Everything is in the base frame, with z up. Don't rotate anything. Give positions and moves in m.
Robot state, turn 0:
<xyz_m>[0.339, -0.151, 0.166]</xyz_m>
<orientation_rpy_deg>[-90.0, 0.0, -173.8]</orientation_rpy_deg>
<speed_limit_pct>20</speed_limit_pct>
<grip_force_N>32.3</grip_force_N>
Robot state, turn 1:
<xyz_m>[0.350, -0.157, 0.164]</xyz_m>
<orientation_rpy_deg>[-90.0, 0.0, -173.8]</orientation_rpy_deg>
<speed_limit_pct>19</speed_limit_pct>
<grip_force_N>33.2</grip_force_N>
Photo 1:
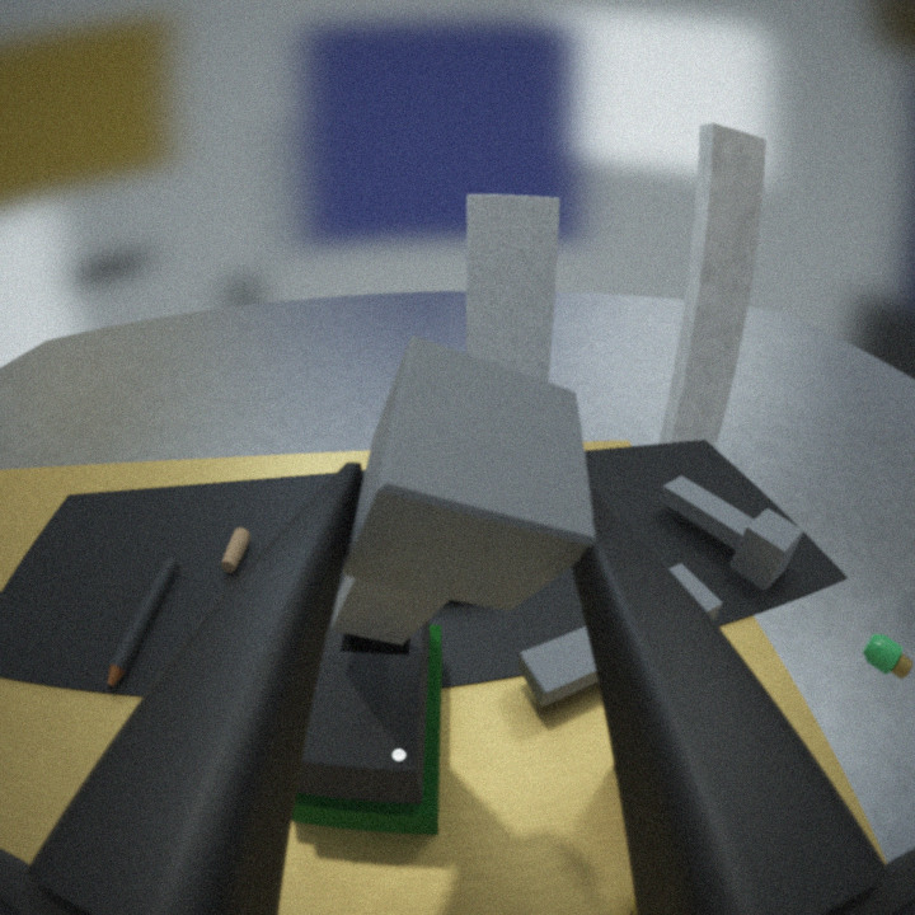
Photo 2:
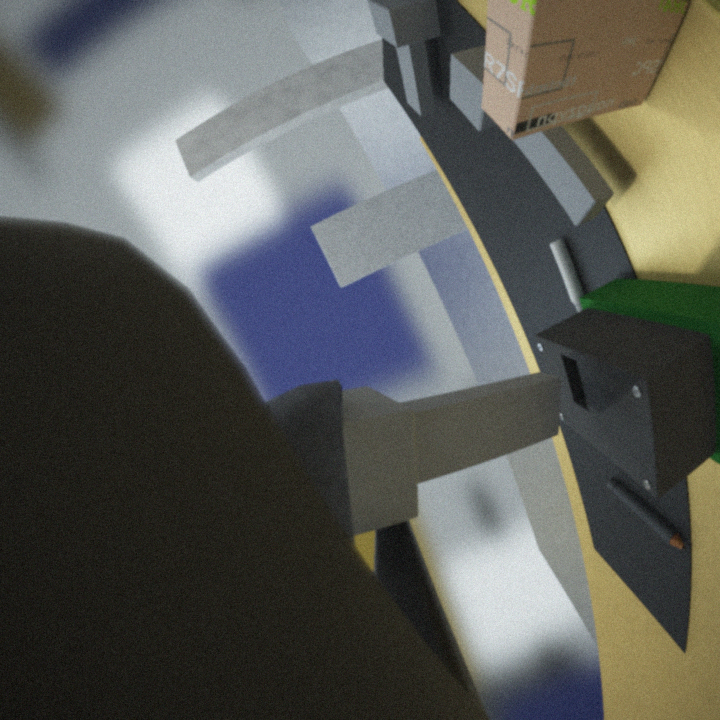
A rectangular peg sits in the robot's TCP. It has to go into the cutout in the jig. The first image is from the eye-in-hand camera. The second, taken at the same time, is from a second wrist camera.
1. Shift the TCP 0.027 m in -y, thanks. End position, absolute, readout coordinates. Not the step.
[0.350, -0.184, 0.164]
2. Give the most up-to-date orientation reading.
[-90.0, 0.0, -173.8]
